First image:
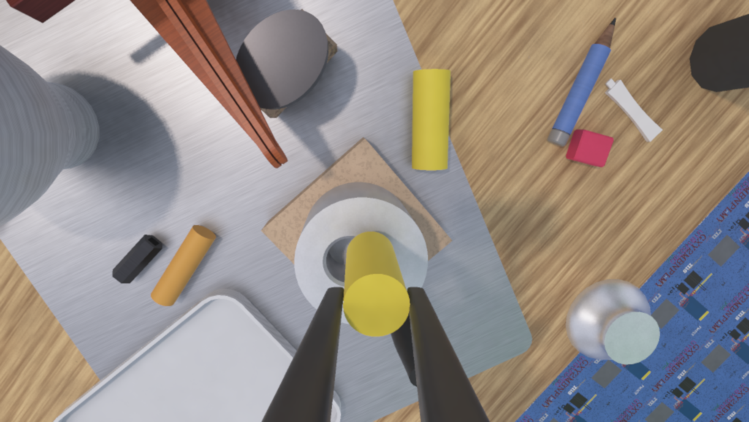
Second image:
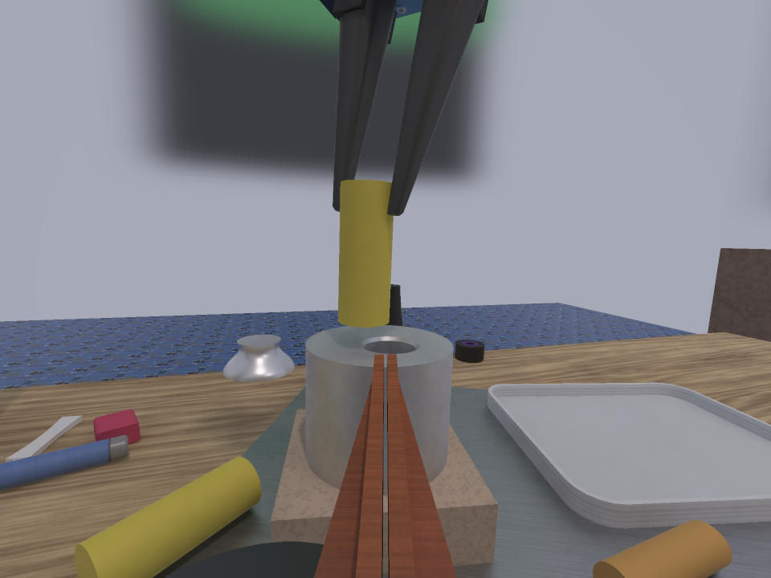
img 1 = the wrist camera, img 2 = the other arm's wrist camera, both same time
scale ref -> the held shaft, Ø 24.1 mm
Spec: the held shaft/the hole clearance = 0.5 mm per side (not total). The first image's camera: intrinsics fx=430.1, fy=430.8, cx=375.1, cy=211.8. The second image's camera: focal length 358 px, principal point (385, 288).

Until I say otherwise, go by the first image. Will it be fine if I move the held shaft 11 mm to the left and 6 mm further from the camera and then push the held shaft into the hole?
Yes. It's already straight, so go ahead.
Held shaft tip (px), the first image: (370, 254)
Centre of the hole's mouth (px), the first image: (349, 261)
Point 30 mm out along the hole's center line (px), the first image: (350, 282)
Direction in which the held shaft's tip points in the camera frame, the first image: [-0.05, -0.20, 0.98]
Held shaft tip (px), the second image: (363, 320)
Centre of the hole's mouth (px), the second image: (389, 344)
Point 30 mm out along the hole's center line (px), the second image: (391, 282)
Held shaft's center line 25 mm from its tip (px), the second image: (365, 267)
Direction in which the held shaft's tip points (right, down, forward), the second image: [-0.04, 0.99, 0.16]
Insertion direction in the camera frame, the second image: [-0.03, 0.99, 0.13]
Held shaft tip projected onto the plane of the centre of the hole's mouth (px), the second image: (363, 344)
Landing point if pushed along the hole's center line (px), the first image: (369, 248)
